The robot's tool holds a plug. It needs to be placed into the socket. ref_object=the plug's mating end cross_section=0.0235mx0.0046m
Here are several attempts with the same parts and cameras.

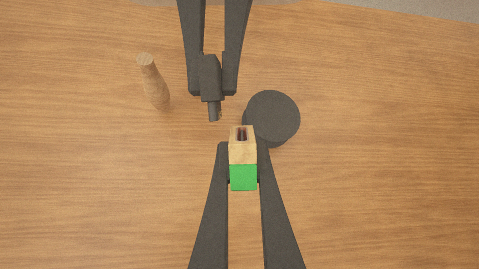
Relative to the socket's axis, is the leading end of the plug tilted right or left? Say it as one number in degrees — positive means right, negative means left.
2
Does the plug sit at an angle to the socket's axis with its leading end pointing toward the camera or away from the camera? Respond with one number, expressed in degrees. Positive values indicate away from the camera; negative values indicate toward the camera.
-9
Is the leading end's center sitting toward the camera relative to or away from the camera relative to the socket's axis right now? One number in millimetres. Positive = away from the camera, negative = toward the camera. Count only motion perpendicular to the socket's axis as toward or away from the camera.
1.3
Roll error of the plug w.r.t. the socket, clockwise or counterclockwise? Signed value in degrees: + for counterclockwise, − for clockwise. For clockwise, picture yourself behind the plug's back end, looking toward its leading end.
0

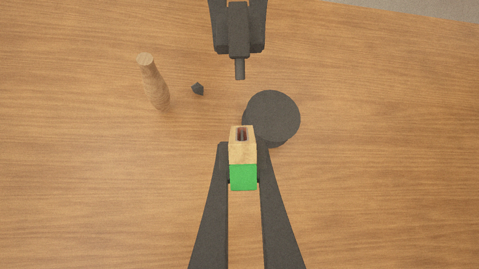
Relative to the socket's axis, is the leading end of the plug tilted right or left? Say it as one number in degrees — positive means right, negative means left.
0
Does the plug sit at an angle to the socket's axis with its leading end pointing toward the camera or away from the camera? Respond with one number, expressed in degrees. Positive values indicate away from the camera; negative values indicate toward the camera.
0
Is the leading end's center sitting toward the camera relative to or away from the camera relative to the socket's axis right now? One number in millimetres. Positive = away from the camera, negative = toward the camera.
0.0
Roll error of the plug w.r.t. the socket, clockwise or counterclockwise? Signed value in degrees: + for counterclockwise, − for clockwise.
0

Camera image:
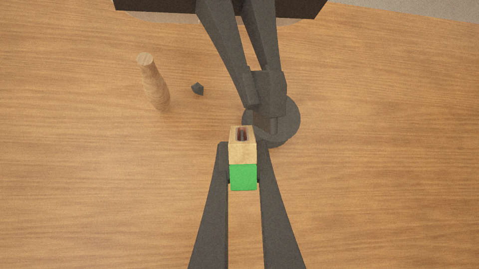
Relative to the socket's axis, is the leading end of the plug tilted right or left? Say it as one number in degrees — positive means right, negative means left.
0
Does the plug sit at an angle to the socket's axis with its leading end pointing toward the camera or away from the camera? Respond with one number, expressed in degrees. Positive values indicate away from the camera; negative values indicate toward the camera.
0
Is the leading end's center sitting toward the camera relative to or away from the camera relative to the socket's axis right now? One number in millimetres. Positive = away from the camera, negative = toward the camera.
3.3
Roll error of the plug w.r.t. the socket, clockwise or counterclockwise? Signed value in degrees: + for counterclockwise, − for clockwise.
21
